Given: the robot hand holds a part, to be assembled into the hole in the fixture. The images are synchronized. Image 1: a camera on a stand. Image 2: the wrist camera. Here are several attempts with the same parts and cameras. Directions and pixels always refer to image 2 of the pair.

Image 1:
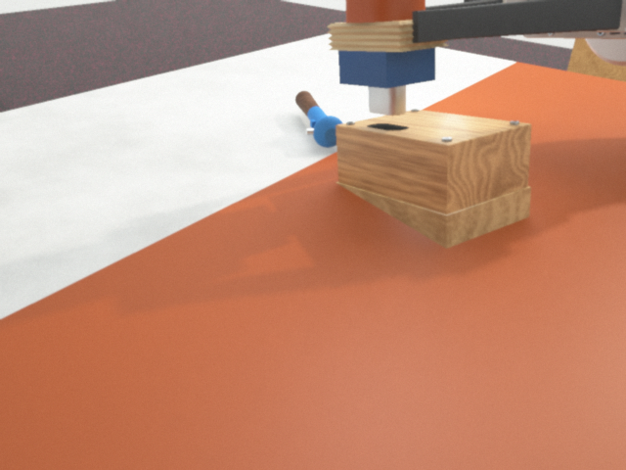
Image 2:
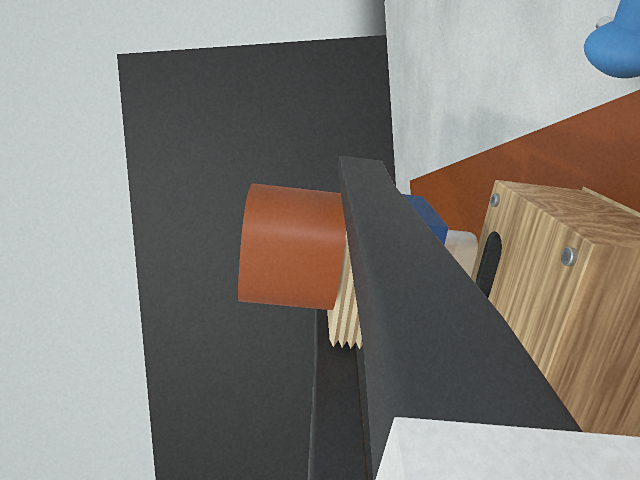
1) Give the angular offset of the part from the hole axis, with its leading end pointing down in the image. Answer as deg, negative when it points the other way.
0

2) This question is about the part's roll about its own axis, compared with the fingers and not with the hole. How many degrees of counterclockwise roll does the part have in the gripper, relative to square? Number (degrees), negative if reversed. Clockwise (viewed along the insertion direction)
8

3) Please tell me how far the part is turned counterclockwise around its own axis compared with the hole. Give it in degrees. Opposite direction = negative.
0

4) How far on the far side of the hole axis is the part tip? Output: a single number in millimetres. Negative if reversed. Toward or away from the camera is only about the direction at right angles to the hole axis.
0.0

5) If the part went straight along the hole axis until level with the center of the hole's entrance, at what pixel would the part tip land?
(487, 267)

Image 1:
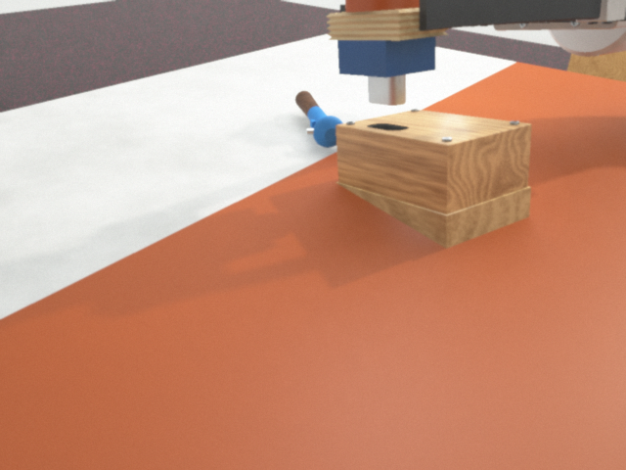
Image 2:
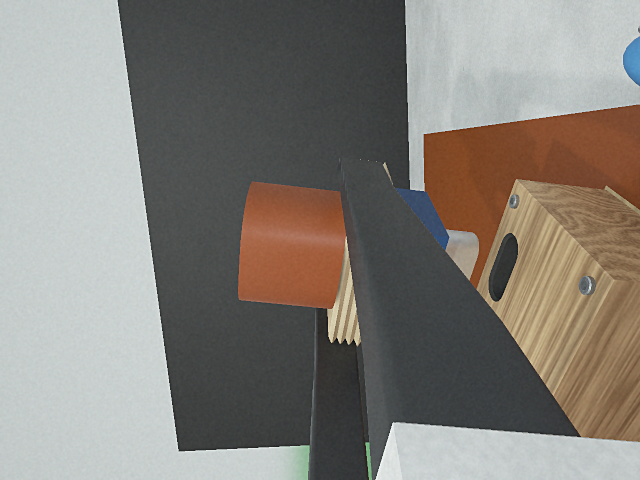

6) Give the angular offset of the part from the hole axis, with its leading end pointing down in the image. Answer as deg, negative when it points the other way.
0

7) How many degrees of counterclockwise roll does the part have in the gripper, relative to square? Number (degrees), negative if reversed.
0

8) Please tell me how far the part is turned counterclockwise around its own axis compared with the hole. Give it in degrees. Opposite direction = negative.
0

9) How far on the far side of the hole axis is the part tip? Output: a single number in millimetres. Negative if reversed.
0.0

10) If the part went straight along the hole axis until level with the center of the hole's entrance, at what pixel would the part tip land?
(502, 267)

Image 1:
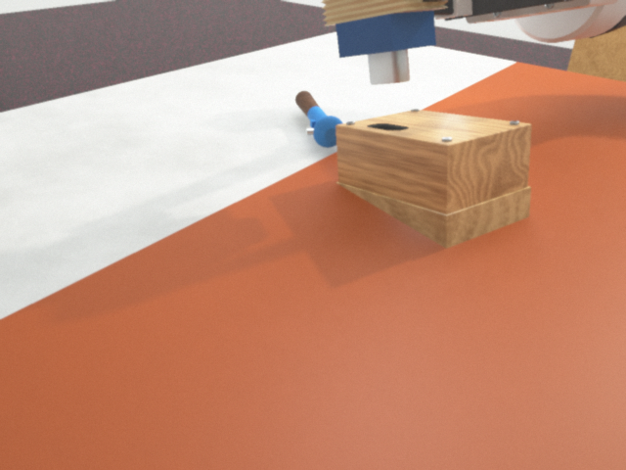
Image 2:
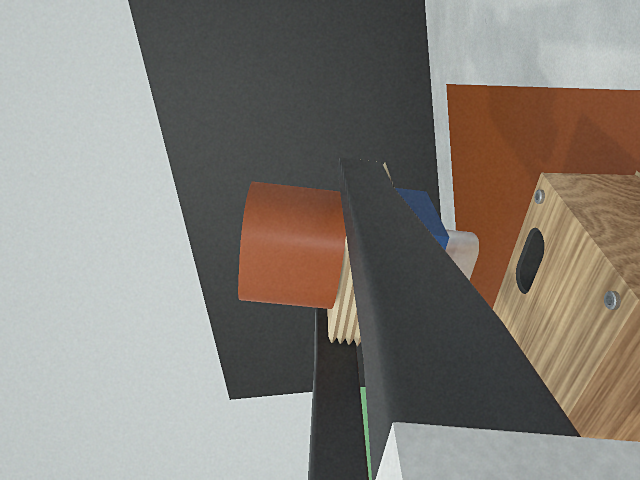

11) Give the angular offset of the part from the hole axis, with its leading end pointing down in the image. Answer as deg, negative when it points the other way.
5

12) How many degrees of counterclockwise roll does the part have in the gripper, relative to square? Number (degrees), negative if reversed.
0

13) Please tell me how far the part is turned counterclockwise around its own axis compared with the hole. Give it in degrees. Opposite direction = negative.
7

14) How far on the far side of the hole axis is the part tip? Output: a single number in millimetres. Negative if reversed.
-1.7

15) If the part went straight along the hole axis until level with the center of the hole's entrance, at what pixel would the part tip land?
(531, 265)

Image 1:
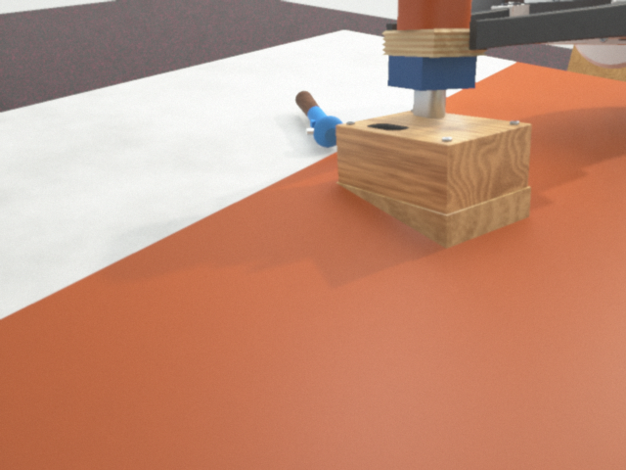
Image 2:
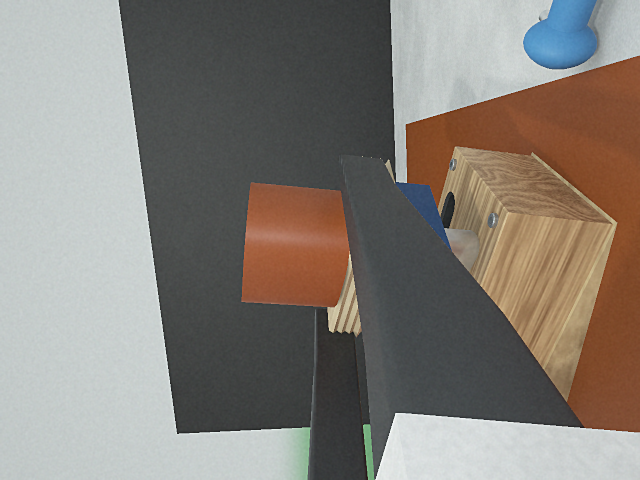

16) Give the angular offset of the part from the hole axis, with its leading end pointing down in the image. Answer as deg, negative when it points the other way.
-2

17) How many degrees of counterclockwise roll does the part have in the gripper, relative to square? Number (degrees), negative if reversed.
-14

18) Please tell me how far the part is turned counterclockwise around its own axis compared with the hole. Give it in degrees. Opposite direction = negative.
-14

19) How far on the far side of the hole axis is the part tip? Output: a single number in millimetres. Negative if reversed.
-27.4

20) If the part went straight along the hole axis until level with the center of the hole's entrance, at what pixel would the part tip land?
(467, 259)

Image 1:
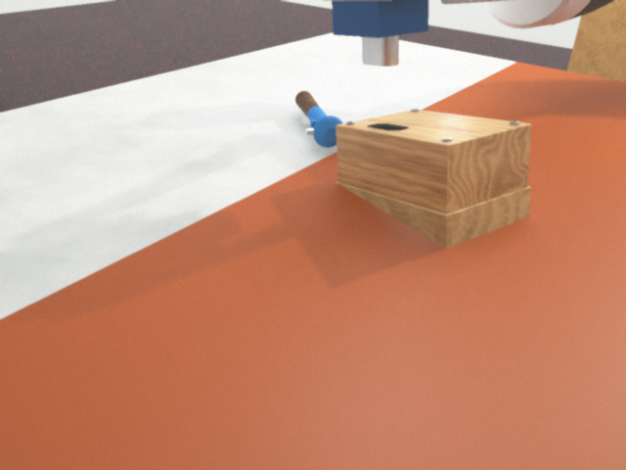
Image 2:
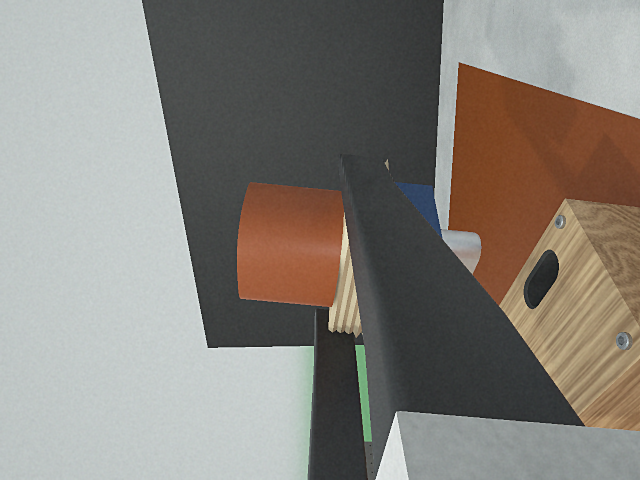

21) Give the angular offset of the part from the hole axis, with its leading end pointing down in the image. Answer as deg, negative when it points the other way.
-1

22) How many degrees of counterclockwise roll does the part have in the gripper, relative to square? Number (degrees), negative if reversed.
-15

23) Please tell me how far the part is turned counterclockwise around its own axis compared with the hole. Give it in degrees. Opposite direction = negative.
-1

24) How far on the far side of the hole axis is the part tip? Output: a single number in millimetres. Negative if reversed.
-9.5

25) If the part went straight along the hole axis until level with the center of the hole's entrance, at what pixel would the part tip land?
(557, 271)

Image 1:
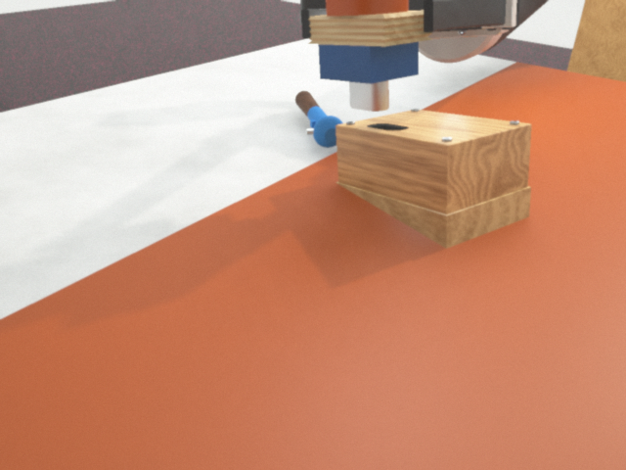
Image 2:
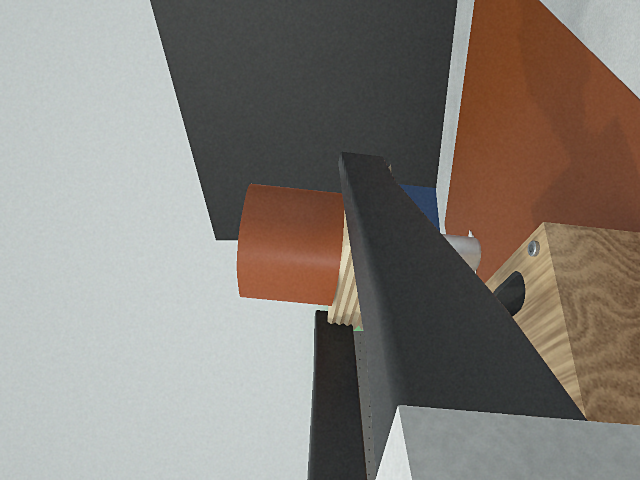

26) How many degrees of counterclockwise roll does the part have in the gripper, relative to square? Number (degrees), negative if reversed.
-26

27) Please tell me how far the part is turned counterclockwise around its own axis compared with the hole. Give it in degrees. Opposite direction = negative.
4

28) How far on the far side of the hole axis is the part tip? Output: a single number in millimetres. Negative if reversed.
5.2

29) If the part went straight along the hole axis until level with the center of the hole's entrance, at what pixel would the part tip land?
(501, 267)
